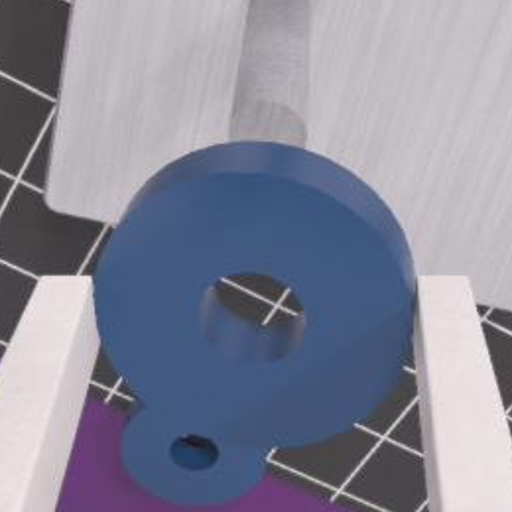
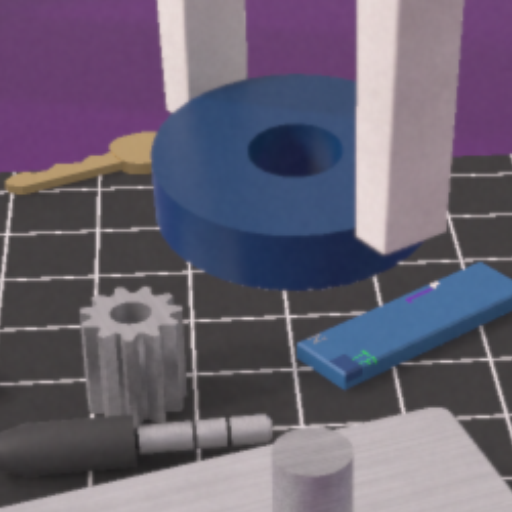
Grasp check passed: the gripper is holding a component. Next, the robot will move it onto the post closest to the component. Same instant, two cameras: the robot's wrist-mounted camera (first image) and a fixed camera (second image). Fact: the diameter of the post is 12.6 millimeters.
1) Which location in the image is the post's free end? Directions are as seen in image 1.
(267, 136)
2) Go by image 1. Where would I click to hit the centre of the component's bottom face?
(262, 281)
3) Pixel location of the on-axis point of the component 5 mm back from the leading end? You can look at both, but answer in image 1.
(257, 301)
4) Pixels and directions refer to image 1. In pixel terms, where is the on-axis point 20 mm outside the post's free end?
(261, 200)
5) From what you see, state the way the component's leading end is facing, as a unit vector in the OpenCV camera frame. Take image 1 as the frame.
[0.09, -0.48, 0.87]
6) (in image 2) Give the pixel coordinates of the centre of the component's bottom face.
(296, 205)
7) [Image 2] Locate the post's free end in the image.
(312, 451)
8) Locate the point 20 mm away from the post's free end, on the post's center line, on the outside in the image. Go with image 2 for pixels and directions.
(311, 341)
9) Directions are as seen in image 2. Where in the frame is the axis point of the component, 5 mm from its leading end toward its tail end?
(296, 176)
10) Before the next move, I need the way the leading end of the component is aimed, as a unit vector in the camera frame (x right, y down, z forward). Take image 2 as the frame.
[-0.03, 0.76, 0.65]
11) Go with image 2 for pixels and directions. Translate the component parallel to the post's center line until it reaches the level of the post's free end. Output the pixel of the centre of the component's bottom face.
(300, 449)
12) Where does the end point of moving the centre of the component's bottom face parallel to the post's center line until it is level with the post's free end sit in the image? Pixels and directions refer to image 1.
(276, 129)
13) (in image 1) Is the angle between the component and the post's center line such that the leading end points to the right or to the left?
Right
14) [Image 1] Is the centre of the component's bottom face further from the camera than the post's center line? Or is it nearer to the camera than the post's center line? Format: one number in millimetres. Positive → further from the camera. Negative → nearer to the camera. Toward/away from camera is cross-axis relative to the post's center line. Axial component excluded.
-1.4
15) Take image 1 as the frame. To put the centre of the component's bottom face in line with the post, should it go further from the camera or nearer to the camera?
Further
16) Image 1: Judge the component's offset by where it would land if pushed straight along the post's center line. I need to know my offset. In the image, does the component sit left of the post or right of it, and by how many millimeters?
Right of it, 1.3 mm
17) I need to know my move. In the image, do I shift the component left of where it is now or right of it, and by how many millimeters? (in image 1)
Left of it, 1.3 mm
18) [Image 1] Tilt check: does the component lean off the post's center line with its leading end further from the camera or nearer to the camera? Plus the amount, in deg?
Further, 3.8°
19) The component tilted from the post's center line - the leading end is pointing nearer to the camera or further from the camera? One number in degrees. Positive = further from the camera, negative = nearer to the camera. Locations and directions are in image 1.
3.8
